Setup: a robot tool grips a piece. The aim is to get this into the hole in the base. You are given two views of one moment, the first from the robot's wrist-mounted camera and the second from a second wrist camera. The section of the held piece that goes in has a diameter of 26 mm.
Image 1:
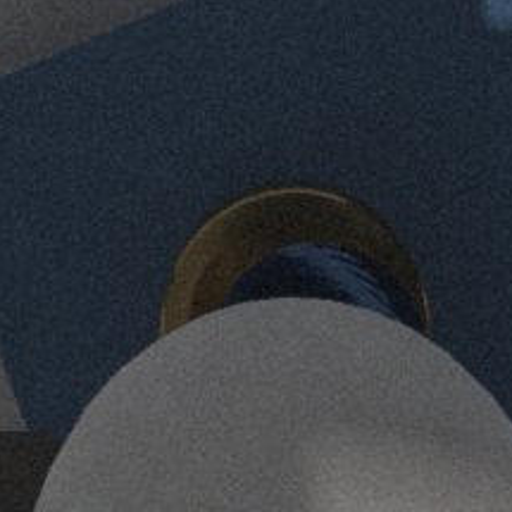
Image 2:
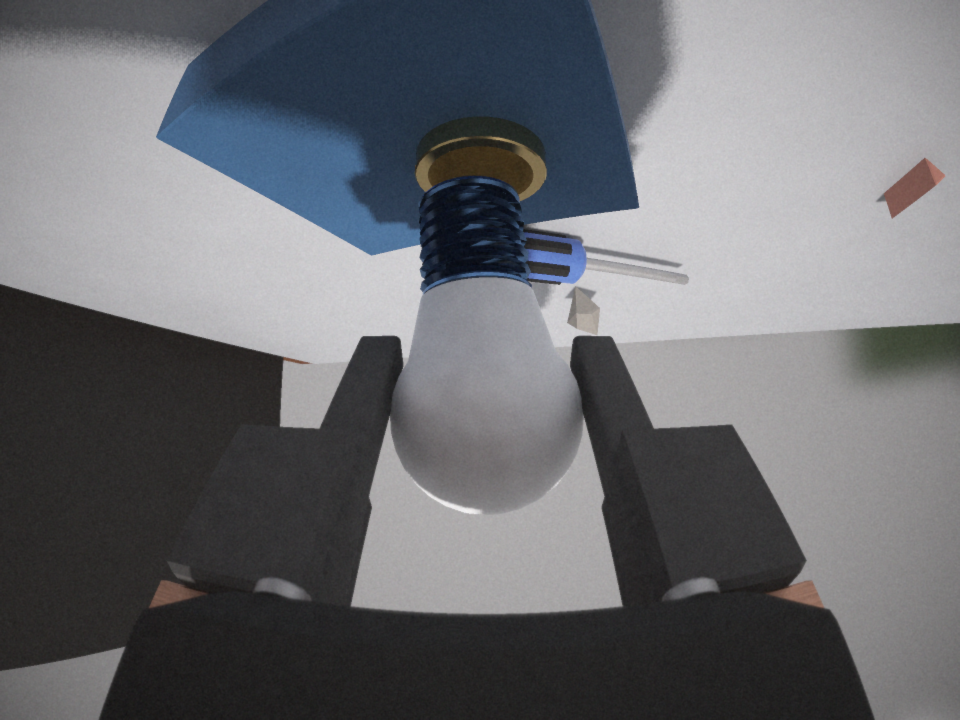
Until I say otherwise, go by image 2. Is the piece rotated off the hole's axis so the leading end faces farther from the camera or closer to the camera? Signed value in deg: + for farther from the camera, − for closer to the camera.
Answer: 2

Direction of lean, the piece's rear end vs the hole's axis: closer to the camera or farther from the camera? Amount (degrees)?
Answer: Closer, 2°
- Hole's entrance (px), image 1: [295, 329]
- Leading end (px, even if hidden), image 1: [320, 348]
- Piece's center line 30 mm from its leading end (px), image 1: [308, 460]
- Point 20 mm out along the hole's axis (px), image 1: [300, 386]
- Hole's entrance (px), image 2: [480, 177]
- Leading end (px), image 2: [469, 202]
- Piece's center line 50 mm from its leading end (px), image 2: [485, 403]
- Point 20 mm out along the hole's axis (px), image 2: [480, 246]
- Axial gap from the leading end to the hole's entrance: 7 mm
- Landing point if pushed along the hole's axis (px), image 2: [469, 177]
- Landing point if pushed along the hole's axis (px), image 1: [317, 328]
